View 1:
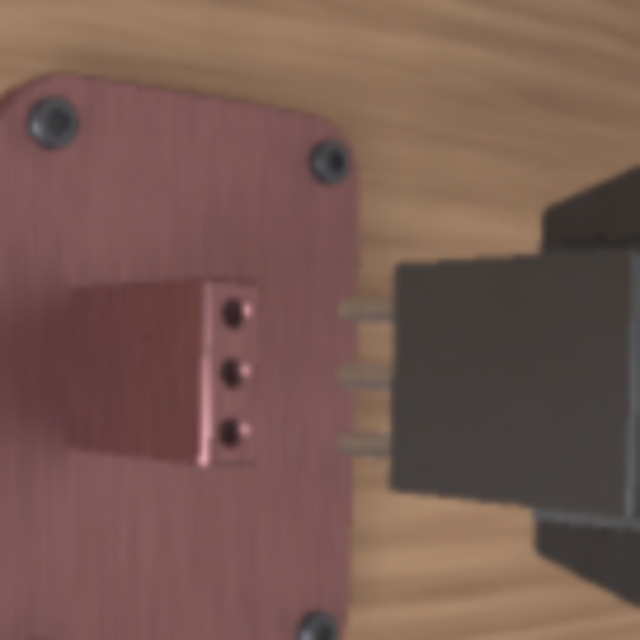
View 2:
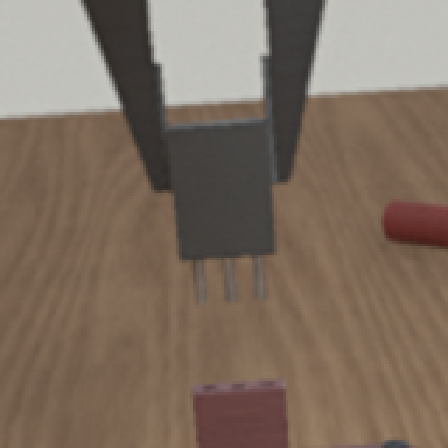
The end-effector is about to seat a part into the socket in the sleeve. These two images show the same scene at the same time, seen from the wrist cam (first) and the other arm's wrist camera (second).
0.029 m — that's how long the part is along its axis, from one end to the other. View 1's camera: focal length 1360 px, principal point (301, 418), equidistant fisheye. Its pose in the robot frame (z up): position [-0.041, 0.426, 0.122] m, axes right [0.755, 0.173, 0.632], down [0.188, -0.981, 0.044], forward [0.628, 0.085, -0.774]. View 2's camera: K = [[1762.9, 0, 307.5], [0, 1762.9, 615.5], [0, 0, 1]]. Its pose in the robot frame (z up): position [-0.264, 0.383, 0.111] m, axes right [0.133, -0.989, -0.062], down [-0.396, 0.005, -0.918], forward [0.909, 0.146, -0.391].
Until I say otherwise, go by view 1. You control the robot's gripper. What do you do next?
It's lined up and straight, so slide it straight in.
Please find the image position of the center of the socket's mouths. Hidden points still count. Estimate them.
(233, 372)
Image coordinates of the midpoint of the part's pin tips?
(347, 376)
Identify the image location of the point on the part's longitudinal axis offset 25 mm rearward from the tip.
(607, 383)
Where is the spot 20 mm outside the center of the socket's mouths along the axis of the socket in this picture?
(395, 377)
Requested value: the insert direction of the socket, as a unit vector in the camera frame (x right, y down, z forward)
[-0.63, -0.04, 0.77]
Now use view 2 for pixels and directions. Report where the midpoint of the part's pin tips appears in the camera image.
(231, 301)
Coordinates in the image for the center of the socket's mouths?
(238, 385)
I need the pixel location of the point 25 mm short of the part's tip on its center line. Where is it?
(218, 150)
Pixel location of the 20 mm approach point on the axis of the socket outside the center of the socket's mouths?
(229, 270)
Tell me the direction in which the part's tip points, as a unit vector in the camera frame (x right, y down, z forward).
[0.07, 0.92, 0.38]
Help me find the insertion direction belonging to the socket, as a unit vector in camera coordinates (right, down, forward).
[0.06, 0.92, 0.39]
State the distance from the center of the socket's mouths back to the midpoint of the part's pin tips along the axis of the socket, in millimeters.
14.7 mm
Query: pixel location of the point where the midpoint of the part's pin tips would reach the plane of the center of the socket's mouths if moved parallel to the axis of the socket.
(238, 385)
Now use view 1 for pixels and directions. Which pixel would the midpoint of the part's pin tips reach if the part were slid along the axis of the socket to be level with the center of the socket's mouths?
(233, 372)
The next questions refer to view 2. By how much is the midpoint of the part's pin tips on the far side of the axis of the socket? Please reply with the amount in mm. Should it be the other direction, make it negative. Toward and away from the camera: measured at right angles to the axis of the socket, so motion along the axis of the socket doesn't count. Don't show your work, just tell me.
-0.1
